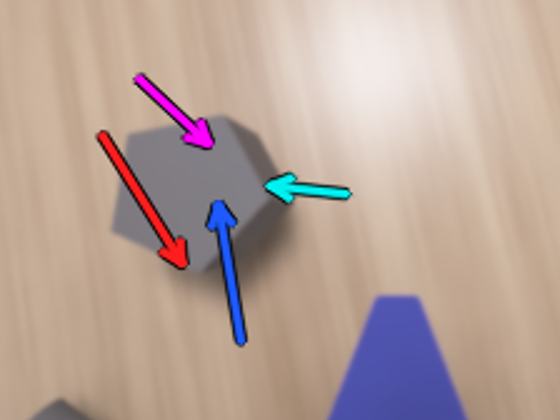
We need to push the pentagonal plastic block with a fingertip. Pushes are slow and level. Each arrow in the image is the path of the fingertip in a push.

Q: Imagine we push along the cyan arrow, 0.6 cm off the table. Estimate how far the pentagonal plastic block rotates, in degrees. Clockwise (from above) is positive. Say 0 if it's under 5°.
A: 0
